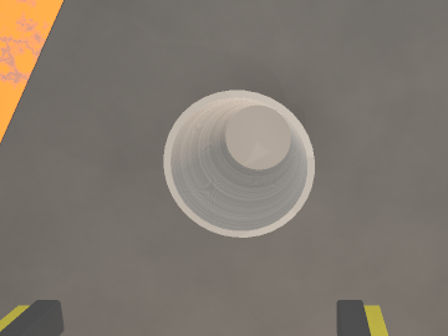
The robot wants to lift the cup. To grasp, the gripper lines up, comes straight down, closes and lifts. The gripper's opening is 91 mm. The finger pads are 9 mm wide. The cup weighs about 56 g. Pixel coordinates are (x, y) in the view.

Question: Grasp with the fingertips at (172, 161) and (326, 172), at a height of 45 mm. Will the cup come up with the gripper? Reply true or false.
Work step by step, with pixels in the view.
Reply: Way in: clear.
The fingers overlap it by 36 mm from their tips.
Width at the pads: 70 mm
Once gripped, the pads press on it about 10° from head-on.
Weight: about 56 g
Center of mass: (251, 148), 10 mm horizontally from the middle of where it's gripped
The pads can hold that.
Answer: true
